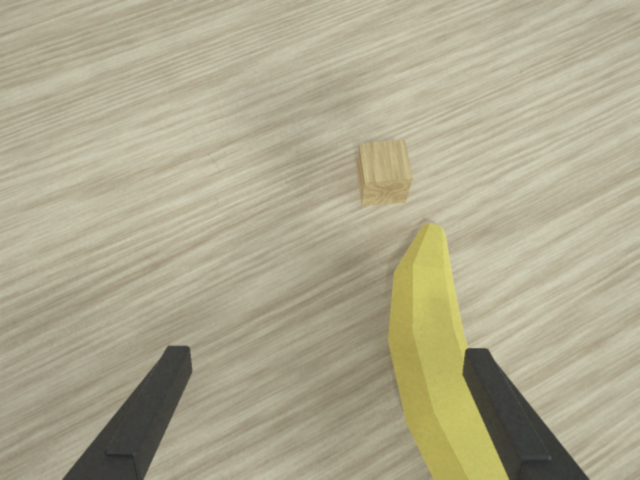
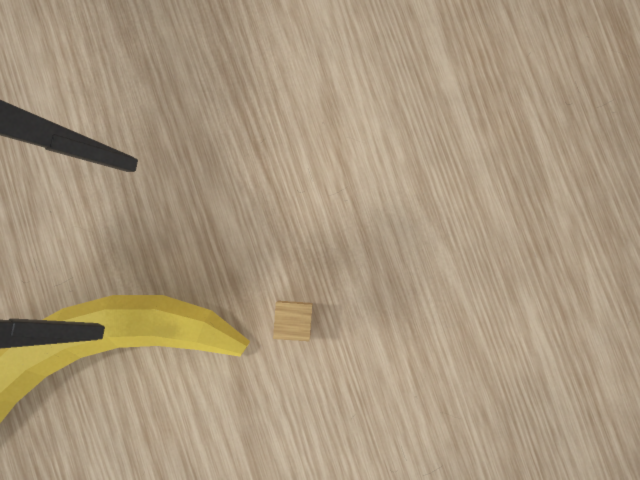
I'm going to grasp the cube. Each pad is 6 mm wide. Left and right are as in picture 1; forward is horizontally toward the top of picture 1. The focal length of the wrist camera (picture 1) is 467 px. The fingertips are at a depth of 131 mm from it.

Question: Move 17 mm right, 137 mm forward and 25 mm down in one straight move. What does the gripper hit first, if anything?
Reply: Nothing

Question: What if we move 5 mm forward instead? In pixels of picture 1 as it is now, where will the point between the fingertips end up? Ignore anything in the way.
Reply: (326, 343)

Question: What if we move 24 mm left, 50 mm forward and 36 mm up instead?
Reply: (231, 137)

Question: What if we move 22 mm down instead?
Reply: (326, 373)

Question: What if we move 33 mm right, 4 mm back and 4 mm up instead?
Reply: (448, 371)
